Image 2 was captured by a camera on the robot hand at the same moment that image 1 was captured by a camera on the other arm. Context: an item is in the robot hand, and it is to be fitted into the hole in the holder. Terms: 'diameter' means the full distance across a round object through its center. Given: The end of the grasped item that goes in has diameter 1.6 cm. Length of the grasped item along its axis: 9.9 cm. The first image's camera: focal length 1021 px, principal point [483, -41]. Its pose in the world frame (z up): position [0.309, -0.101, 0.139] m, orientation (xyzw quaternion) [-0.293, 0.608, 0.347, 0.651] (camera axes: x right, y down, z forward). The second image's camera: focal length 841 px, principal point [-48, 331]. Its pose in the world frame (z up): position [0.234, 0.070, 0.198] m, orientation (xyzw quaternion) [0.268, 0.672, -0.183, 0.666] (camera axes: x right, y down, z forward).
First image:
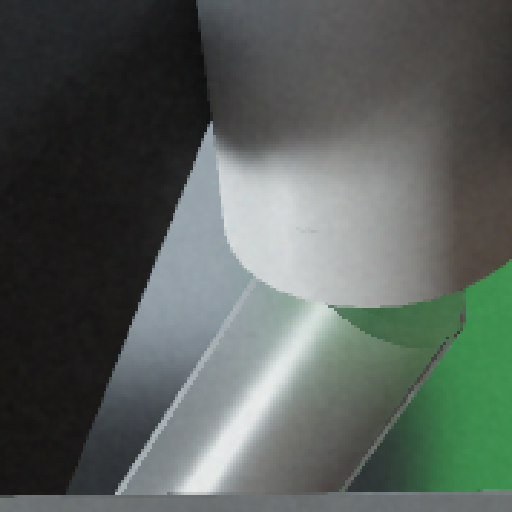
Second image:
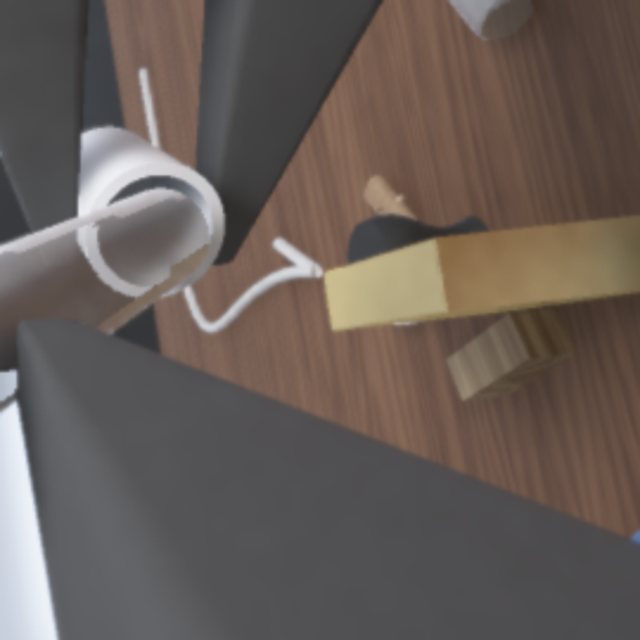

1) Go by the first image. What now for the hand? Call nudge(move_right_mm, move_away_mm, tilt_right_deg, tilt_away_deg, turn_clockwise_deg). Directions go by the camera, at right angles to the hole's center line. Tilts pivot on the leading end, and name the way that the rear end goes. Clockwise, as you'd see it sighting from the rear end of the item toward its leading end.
nudge(0.1, 0.6, 32, 0, 0)
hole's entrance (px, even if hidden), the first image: [384, 199]
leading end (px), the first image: [386, 258]
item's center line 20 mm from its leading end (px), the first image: [267, 432]
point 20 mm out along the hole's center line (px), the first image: [394, 397]
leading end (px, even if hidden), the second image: [162, 236]
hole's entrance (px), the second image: [154, 232]
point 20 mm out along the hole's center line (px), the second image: [186, 265]
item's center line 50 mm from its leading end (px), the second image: [30, 307]
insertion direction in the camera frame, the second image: [-0.02, -0.36, 0.93]
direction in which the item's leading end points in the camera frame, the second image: [0.52, -0.26, 0.82]
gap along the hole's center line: 5 mm
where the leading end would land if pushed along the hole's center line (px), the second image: [155, 228]
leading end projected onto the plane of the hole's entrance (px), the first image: [383, 204]

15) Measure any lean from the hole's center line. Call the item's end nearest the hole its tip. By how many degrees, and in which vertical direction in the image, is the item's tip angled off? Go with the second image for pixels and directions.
3° down

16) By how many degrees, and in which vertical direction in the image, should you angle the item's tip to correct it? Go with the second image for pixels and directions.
3° up
